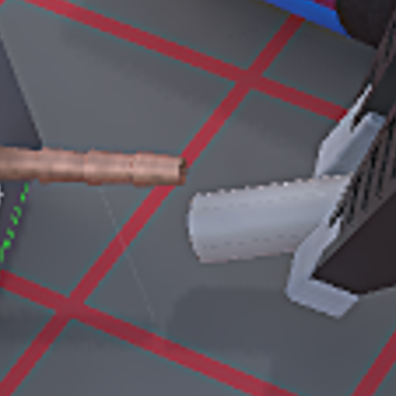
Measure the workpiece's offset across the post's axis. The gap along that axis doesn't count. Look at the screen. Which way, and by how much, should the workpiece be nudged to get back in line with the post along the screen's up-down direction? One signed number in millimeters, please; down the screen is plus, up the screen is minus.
-7 mm
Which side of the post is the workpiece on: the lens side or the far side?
the far side
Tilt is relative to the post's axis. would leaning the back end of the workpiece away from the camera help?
yes
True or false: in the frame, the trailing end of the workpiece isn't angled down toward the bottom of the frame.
True
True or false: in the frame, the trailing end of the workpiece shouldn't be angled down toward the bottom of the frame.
False
